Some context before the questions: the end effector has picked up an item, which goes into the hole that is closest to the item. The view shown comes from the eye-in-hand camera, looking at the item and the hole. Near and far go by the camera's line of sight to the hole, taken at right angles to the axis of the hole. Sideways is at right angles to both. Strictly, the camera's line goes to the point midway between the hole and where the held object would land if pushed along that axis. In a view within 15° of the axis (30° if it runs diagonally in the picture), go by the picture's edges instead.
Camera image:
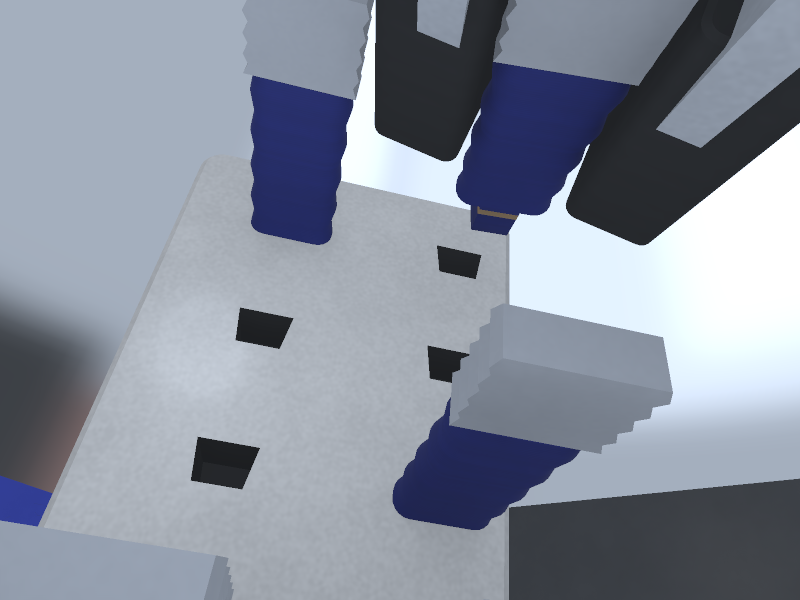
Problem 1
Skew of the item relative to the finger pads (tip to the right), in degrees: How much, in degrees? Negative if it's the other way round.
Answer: 0.0
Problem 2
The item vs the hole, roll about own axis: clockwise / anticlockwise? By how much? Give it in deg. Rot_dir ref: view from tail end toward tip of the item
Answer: clockwise, 0.4 deg
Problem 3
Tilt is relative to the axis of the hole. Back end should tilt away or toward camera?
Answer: away
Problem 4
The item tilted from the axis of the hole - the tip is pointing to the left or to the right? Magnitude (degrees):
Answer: right, 0.3 deg
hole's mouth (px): (458,262)
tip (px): (490,219)
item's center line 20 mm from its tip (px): (520,156)
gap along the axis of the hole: 12.0 mm
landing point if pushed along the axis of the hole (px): (468,264)
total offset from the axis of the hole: 1.8 mm
